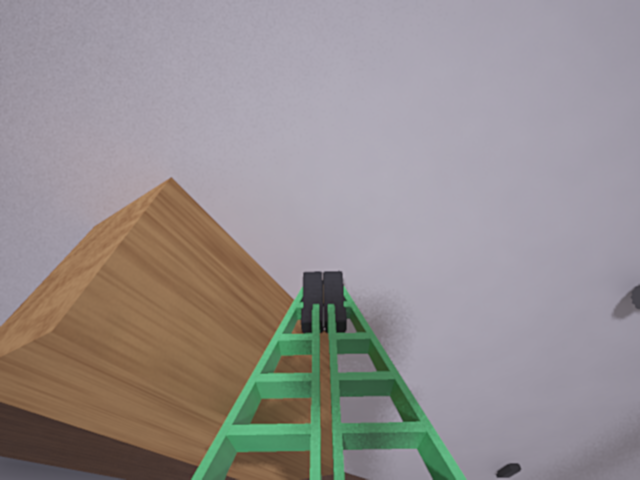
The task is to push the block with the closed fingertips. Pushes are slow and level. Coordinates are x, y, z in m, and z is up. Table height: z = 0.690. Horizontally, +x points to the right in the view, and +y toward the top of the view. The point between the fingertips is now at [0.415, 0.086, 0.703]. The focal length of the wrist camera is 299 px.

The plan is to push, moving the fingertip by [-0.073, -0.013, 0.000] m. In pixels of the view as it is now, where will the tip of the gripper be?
[183, 295]

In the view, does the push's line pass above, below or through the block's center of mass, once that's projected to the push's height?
Above it

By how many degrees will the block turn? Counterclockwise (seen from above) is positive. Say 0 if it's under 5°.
43

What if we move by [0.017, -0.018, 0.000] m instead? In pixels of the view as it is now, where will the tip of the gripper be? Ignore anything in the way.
[355, 300]

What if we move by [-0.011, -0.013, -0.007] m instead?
[301, 283]
